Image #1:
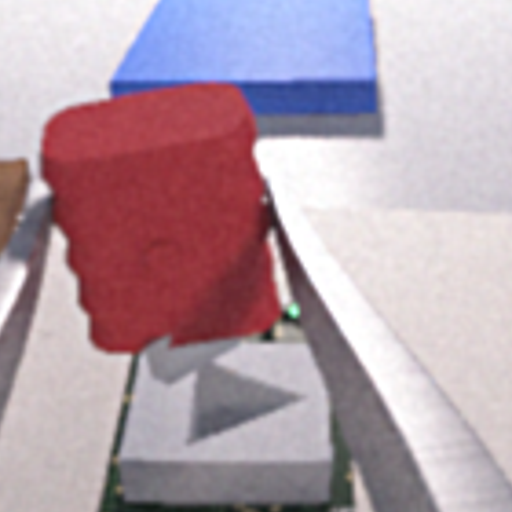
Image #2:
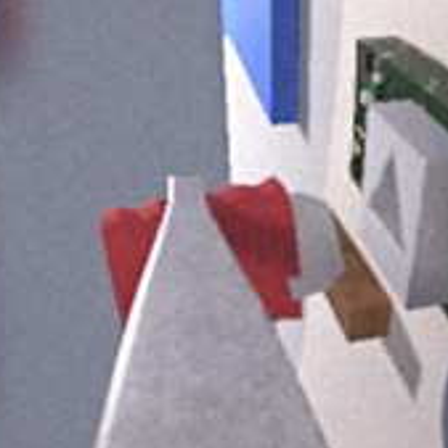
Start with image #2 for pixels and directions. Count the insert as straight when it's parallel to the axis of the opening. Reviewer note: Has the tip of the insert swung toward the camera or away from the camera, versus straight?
The tip has swung 1.9° away from the camera.
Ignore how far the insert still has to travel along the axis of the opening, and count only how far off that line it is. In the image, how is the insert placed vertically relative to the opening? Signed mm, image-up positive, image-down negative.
-6 mm
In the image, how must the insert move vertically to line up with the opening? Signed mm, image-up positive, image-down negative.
+6 mm
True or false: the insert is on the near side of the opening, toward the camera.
False
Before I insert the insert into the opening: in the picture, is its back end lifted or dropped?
Dropped
